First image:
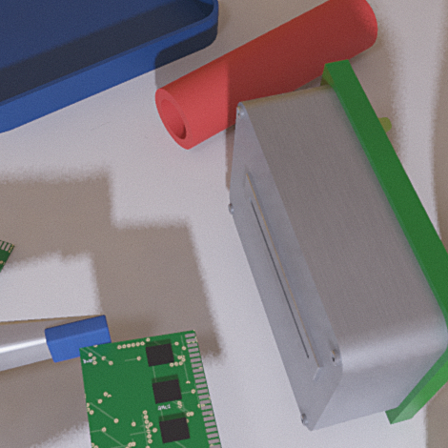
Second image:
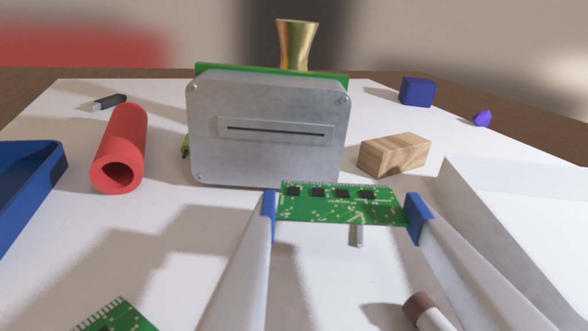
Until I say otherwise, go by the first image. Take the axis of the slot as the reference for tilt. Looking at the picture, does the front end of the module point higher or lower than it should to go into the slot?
lower

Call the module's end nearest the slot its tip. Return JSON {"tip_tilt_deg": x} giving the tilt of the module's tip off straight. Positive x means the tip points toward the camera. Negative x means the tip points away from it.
{"tip_tilt_deg": -3}

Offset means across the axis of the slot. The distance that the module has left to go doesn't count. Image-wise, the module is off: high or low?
Low
